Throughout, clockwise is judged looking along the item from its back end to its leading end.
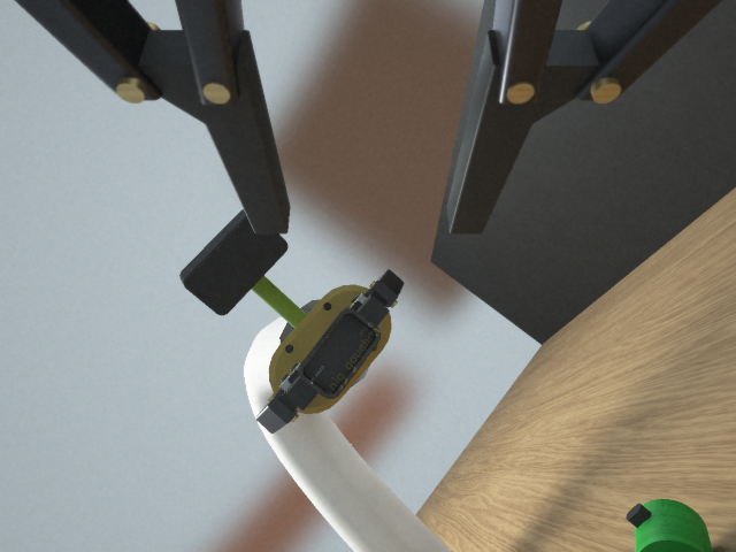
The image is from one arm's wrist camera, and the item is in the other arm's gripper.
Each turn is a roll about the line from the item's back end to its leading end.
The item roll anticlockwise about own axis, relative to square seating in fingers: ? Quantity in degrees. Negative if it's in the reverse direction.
-4
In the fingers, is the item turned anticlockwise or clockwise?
clockwise
